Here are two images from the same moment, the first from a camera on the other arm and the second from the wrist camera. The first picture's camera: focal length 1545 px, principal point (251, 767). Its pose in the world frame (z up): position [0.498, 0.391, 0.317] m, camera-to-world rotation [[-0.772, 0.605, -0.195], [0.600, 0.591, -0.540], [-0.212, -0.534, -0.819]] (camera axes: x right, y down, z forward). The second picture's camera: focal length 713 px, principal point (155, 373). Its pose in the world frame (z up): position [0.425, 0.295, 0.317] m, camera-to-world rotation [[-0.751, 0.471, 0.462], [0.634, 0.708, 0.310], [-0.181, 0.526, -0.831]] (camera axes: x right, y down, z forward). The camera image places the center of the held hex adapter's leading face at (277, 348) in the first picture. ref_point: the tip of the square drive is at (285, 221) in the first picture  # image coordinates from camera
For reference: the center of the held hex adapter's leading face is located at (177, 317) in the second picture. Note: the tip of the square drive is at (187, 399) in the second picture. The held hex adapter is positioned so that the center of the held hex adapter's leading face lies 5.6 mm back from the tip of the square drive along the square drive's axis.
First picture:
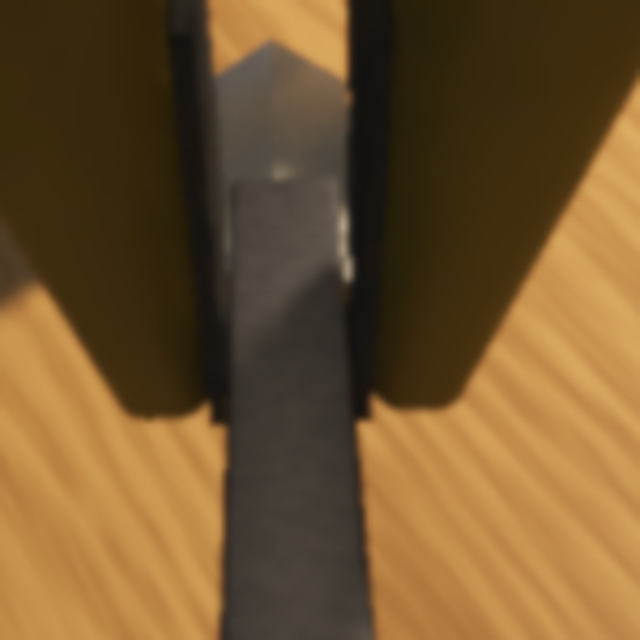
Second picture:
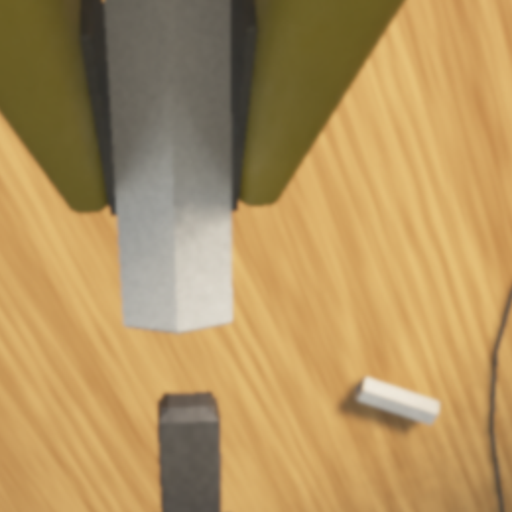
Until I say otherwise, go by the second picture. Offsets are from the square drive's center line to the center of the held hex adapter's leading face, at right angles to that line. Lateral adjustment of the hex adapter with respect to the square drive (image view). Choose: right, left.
Right

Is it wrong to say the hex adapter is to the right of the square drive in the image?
Yes

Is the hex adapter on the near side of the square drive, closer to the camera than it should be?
No

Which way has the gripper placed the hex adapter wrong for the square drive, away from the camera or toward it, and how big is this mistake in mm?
Away from the camera, 11.7 mm.

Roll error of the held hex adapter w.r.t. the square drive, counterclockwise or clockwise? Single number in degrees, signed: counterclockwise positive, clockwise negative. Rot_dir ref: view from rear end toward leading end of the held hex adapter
0
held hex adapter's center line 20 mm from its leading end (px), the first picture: (275, 218)
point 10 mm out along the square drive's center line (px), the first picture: (283, 152)
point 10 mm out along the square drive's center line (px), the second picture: (185, 305)
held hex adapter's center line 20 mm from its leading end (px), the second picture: (171, 135)
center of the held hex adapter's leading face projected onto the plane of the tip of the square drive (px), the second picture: (178, 363)
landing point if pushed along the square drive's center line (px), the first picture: (278, 391)
